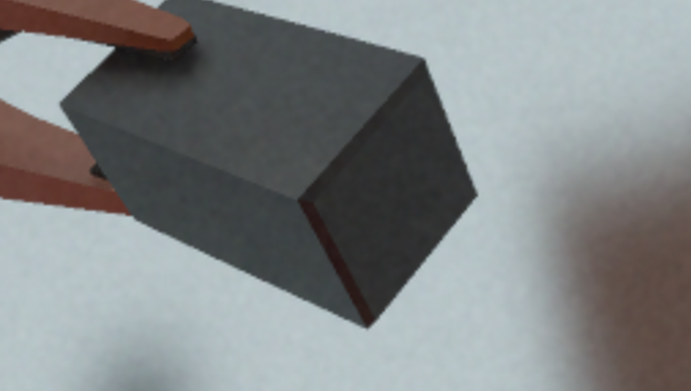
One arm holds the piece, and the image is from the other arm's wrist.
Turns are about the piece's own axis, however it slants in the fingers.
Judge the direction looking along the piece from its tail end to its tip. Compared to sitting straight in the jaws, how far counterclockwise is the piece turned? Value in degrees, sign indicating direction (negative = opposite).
-11.1

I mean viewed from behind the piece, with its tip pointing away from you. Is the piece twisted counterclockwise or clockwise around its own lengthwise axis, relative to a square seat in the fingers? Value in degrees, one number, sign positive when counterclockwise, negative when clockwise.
-11.1

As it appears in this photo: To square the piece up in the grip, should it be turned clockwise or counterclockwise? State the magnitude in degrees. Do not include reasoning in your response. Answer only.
clockwise, 11.1°

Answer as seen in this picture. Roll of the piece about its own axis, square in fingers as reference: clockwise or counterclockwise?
counterclockwise
